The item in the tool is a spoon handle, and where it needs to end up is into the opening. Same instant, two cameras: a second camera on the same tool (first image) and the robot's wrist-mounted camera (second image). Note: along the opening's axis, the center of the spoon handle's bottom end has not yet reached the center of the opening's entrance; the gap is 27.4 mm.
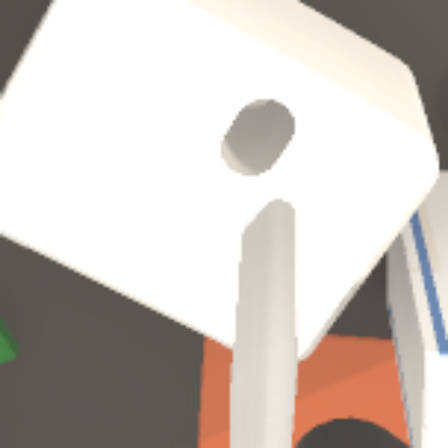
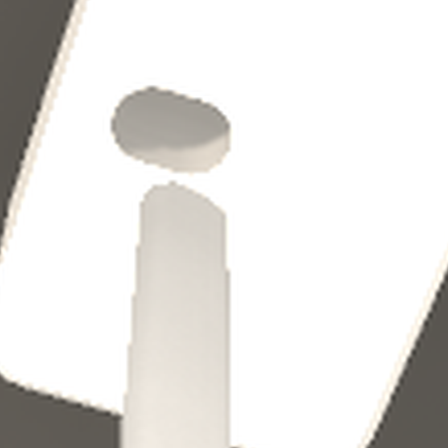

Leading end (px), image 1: (269, 215)
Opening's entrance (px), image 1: (257, 137)
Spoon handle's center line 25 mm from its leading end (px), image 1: (266, 288)
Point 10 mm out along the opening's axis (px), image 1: (257, 159)
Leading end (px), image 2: (185, 199)
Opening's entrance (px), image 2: (171, 131)
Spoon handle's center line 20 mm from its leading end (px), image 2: (182, 279)
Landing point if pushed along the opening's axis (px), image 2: (186, 114)
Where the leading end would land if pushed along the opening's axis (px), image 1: (268, 149)

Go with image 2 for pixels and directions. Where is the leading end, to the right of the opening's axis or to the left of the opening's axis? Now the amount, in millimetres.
2 mm right

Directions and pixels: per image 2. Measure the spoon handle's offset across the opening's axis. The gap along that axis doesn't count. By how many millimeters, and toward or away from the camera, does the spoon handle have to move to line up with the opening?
2 mm away from the camera.

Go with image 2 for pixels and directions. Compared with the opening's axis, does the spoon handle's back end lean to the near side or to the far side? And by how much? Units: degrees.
1° to the far side
